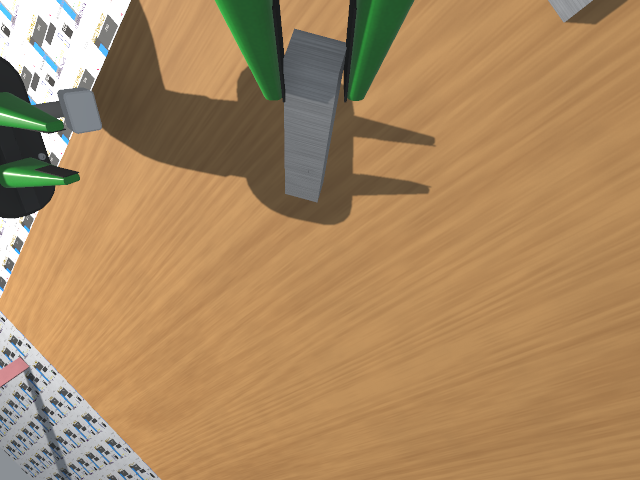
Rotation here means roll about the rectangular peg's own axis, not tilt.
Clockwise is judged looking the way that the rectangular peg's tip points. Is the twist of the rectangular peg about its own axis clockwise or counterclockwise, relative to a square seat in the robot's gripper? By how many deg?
Clockwise, 15 deg
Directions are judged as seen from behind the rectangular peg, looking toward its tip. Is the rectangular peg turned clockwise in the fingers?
Yes
